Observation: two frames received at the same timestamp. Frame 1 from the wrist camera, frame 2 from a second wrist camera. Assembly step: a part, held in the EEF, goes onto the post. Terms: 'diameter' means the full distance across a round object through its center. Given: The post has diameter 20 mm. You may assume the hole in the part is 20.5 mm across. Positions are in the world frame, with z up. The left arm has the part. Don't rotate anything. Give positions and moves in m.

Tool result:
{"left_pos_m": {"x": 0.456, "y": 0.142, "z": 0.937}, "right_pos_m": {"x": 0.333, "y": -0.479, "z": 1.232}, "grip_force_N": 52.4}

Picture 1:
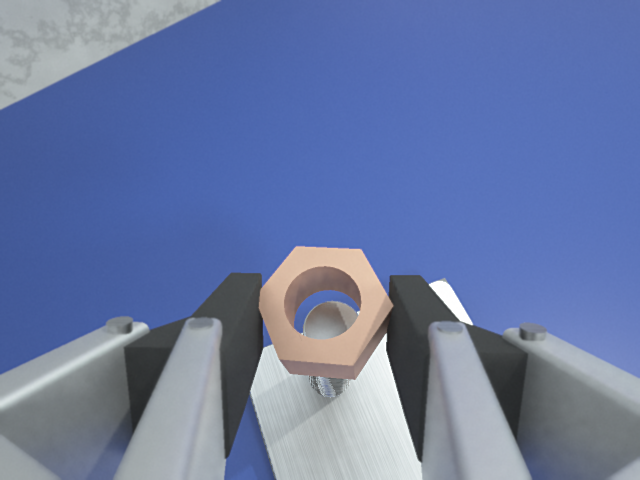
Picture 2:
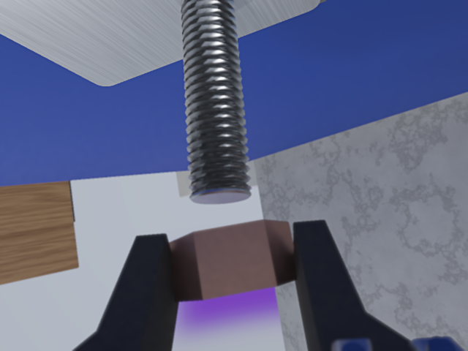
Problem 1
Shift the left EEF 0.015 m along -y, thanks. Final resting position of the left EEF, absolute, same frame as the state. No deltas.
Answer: {"x": 0.456, "y": 0.127, "z": 0.937}
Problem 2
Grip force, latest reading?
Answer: 52.4 N
